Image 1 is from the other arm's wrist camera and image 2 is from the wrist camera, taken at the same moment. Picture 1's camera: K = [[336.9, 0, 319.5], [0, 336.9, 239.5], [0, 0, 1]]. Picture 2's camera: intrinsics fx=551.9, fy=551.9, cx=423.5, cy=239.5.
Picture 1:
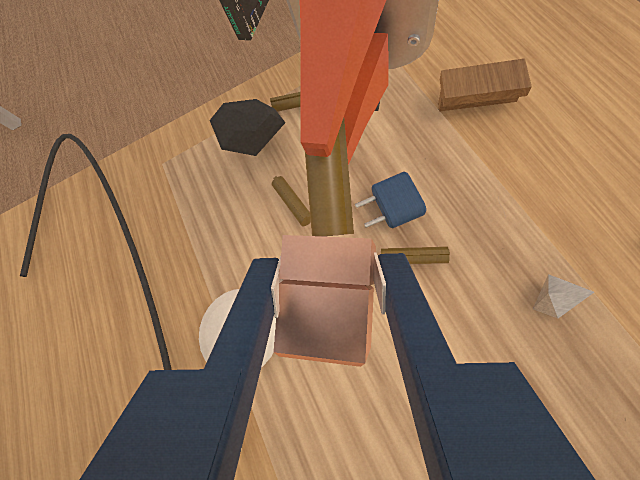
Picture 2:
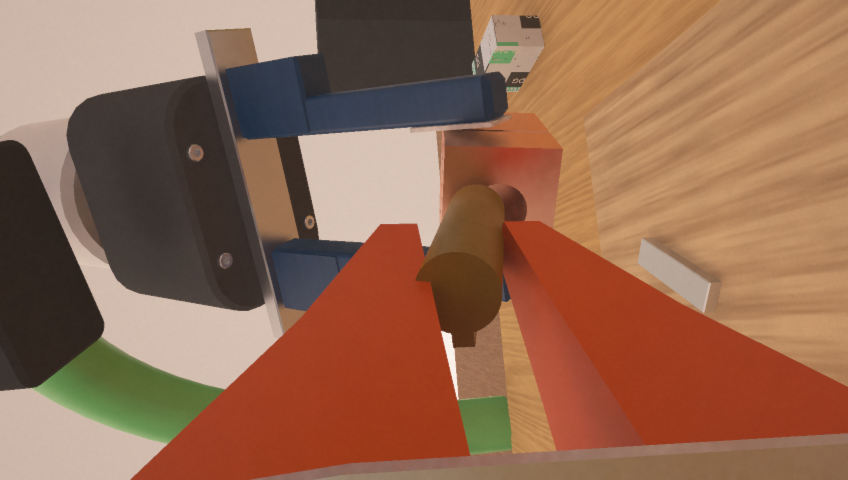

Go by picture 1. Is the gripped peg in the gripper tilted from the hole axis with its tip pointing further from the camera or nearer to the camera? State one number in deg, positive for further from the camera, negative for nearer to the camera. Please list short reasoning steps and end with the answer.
Tip at (329, 235)
20 mm back along its center line: (325, 178)
If it were straight, that would be at (333, 179)
The difference has a component of 1.6 px nearer to the camera
At about 0.8 px/mm, that's 1.6 / 0.8 = 2.0 mm
Its rear end leans asin(2.0 / 20) = 6° that way, so its tip points further from the camera
Answer: 6
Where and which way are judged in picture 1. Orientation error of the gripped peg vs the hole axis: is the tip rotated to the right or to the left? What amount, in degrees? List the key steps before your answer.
Tip at (329, 235)
20 mm back along its center line: (325, 178)
If it were straight, that would be at (333, 179)
The difference has a component of 8.4 px to the left
At about 2.84 px/mm, that's 8.4 / 2.84 = 3.0 mm
Its rear end leans asin(3.0 / 20) = 9° that way, so its tip points to the right
Answer: 9° right
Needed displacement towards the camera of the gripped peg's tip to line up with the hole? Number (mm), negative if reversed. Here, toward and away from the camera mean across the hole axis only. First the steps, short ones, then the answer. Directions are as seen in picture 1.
Picture 1: tip at (329, 235), hole at (332, 241)
Picture 2: tip at (476, 211), hole at (498, 211)
Let g be the gap along the axis, d the offset away from picture 1's camera, and s the offset to the right in picture 1
s ≈ -1.1 mm
In picture 1 it looks 1.8 mm out along the axis: 0.99 g - 0.1 d = 1.8
In picture 2 it looks -4.8 mm across the axis (right is positive): 0.99 d - 0.14 s = -4.8
Solving: g = 1.3 mm, d = -5.0 mm
Answer: -5.0
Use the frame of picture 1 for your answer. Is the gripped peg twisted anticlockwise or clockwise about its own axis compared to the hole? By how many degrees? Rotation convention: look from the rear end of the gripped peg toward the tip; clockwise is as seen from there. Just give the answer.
10° anticlockwise
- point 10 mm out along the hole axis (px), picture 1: (334, 213)
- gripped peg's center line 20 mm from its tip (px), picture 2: (470, 236)
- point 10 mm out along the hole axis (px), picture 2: (503, 228)
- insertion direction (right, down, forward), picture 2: [0.02, -0.41, 0.91]
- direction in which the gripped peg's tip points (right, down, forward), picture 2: [0.14, -0.29, 0.95]
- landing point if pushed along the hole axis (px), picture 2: (476, 209)
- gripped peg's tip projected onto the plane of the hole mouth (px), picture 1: (329, 239)
